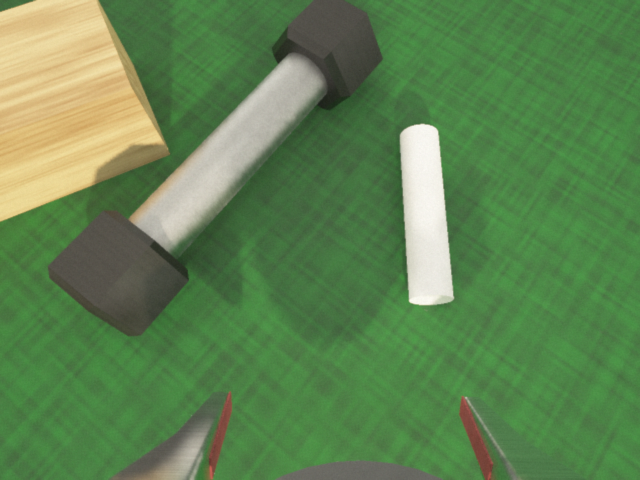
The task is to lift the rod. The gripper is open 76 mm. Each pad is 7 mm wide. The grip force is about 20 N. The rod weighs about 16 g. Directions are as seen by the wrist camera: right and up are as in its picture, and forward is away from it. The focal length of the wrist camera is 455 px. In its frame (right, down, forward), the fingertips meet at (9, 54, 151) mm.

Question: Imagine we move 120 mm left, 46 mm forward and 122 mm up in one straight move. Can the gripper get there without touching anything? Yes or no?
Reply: No

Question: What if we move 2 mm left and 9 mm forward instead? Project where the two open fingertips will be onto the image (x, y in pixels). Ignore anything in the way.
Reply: (229, 391) and (445, 395)

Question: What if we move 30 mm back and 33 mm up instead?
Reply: (210, 316) and (494, 322)
